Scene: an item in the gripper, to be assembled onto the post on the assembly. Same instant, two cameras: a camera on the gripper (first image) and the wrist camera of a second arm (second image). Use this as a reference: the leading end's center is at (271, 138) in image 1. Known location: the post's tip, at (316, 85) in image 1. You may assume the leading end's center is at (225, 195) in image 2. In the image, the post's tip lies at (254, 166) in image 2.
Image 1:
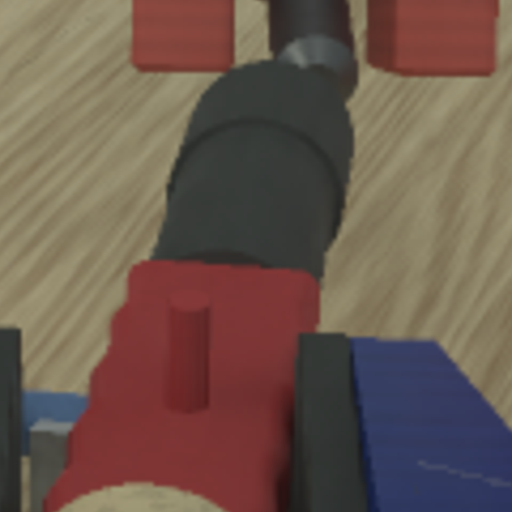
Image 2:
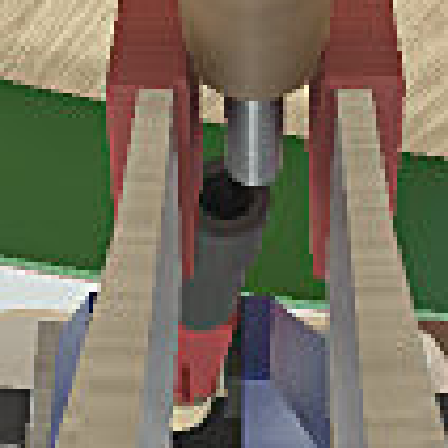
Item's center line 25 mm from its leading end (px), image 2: (203, 285)
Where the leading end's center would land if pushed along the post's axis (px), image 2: (223, 166)

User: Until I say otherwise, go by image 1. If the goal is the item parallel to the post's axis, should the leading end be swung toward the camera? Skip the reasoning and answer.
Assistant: Yes

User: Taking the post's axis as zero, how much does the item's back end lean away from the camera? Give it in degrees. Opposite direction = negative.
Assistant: -7

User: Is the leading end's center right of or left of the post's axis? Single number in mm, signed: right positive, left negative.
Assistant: -3

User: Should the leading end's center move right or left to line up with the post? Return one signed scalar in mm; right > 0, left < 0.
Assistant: +3
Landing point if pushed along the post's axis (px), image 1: (267, 84)
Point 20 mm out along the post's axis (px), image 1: (332, 224)

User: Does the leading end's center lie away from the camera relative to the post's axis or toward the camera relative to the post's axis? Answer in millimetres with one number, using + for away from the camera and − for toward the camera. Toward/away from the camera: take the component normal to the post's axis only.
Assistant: 0
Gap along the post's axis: 8 mm
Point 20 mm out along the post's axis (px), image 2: (254, 232)

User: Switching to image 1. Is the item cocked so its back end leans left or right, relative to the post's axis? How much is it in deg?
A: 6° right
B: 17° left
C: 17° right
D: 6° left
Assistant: D

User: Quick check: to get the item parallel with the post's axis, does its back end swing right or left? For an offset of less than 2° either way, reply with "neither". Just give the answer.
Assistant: Right
